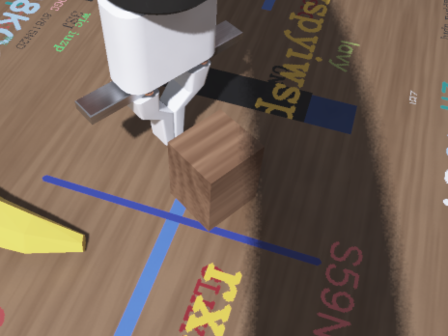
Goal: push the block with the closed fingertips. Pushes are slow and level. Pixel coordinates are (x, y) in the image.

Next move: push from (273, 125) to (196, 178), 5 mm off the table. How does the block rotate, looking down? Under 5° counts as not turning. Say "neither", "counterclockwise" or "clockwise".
counterclockwise
